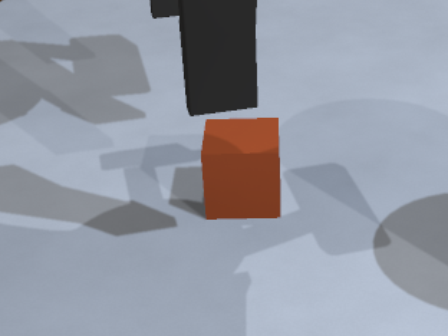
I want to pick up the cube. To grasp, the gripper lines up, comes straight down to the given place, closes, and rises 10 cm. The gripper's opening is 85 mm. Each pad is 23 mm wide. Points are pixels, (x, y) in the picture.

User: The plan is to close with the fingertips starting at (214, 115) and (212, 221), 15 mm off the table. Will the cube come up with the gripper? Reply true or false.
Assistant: true
